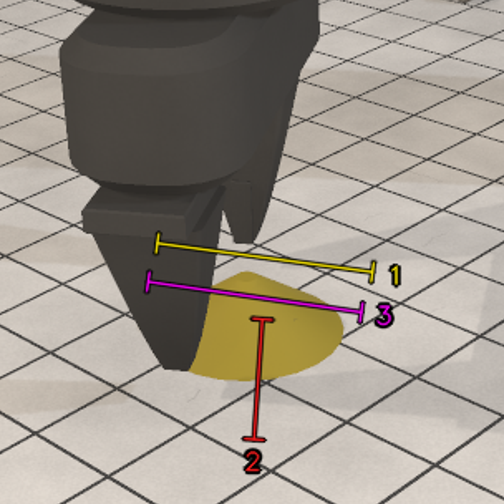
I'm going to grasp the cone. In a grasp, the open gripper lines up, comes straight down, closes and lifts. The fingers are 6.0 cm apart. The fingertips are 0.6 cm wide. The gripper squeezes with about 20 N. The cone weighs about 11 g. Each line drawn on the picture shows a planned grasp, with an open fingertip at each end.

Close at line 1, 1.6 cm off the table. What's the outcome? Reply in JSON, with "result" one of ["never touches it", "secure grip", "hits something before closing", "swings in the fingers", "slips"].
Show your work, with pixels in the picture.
Open fingertips: (157, 243) and (372, 272)
Way in: clear.
Between the pads: nothing. They close 0.4 cm short of it.
Answer: {"result": "never touches it"}
